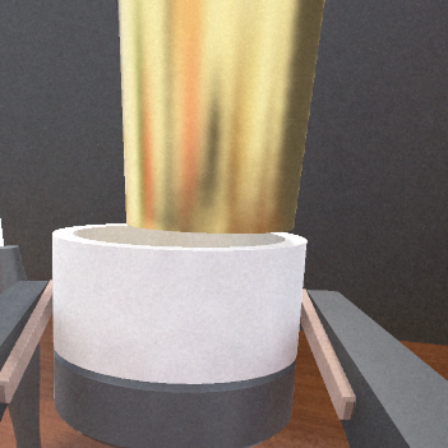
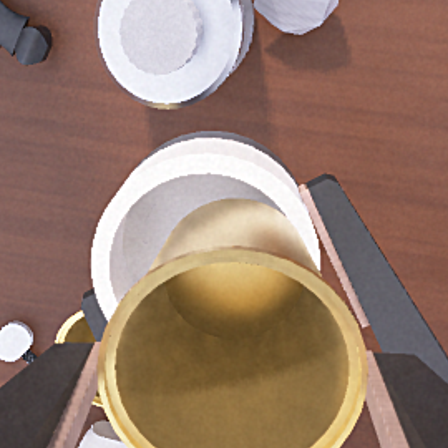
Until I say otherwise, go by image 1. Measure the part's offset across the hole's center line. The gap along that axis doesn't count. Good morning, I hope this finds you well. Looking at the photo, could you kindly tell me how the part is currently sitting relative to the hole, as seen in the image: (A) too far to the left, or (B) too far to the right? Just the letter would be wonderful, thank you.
B
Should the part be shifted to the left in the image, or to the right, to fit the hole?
It should be shifted to the left.
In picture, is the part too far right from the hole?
Yes
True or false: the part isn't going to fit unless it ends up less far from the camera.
False
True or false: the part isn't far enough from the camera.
True
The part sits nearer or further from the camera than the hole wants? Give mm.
Nearer, 2.6 mm.
